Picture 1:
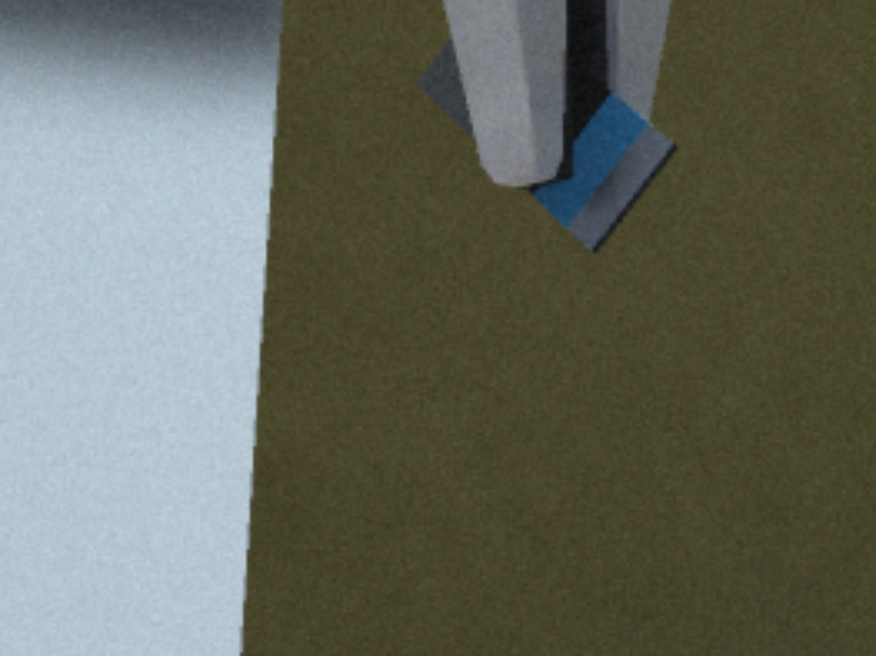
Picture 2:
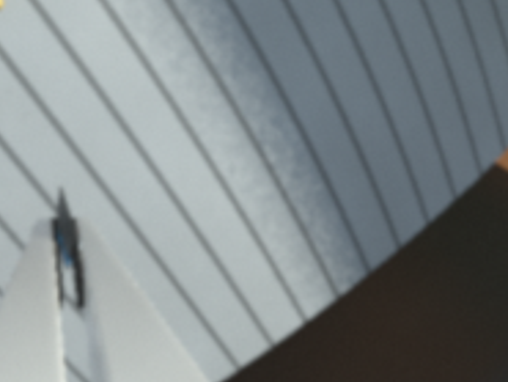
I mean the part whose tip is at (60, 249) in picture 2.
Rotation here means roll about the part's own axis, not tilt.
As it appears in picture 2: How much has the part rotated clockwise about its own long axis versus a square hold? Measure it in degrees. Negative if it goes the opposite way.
-16

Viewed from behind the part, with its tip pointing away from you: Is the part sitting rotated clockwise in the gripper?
No

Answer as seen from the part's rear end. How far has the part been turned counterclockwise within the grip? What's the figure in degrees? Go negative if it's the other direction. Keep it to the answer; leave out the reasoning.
16

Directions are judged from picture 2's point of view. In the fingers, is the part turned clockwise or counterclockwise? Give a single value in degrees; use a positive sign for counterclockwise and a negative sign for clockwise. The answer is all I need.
16
